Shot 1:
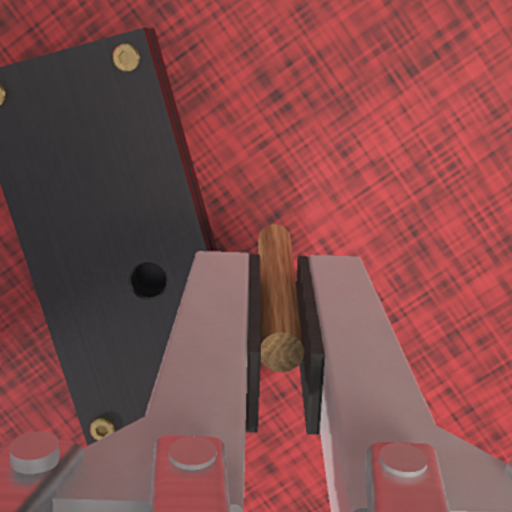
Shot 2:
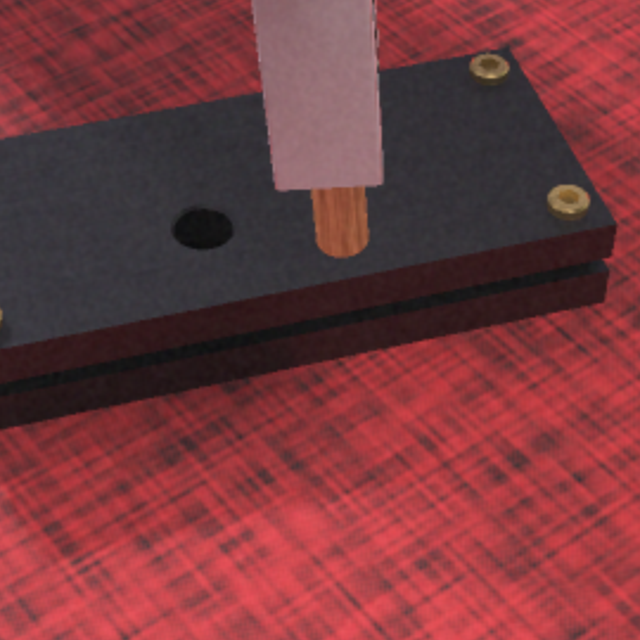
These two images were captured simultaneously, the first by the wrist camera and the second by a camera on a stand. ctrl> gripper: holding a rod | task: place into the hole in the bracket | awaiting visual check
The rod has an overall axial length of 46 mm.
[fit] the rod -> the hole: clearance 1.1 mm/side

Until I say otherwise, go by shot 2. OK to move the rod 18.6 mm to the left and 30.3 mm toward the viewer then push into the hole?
Not yet. That move goes the wrong way. Swing the rod's tail end 5° to the right, pivoting on its tip. Shift the rod 18.6 mm to the left and 30.3 mm away from the viewer. Then push it straight in.
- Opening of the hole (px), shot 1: (148, 281)
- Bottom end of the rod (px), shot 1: (274, 239)
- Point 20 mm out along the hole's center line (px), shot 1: (132, 310)
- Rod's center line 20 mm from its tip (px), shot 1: (276, 279)
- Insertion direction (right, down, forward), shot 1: [0.03, -0.20, 0.98]
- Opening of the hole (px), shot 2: (203, 226)
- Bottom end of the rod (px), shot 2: (342, 238)
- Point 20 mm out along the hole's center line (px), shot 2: (200, 121)
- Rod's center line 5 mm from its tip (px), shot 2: (339, 209)
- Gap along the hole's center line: 26.6 mm
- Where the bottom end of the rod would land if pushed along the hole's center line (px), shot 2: (337, 383)
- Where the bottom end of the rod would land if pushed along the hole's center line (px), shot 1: (275, 209)

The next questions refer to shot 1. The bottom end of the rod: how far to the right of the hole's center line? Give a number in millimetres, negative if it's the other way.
23.6

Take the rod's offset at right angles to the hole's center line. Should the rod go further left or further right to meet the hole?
left
